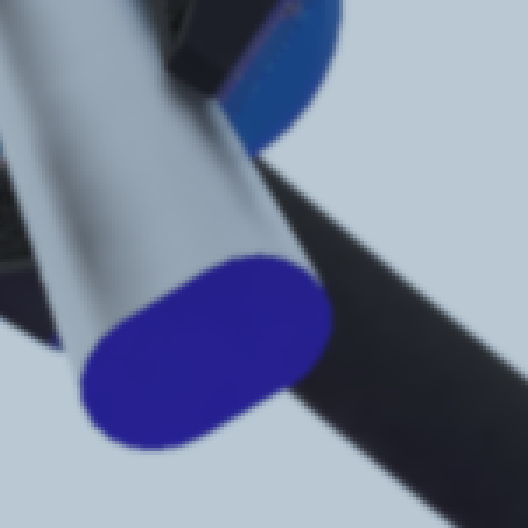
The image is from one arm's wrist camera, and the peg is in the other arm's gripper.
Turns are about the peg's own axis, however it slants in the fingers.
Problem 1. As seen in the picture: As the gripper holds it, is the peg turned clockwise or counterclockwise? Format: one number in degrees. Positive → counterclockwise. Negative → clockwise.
-27
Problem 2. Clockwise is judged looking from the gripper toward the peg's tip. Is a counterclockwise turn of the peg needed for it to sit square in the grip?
no
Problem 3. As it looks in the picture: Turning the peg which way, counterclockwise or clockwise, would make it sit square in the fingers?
counterclockwise
